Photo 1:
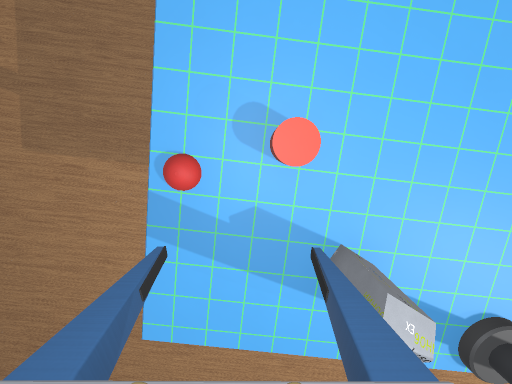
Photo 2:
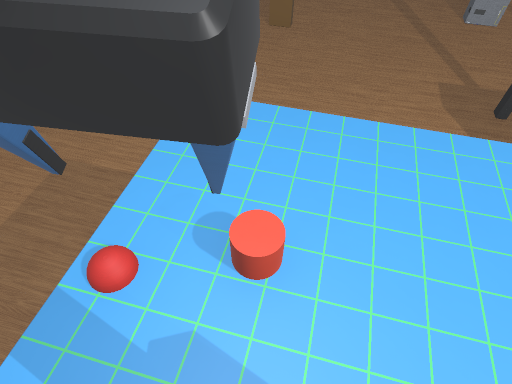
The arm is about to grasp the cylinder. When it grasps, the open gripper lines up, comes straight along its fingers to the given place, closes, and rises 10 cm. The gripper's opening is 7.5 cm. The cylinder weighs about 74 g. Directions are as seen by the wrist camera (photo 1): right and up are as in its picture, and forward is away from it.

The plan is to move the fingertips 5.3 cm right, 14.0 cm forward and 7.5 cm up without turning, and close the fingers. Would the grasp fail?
No

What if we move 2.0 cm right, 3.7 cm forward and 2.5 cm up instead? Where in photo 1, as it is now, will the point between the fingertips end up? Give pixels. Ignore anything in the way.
[271, 201]

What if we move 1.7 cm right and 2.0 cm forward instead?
[270, 242]
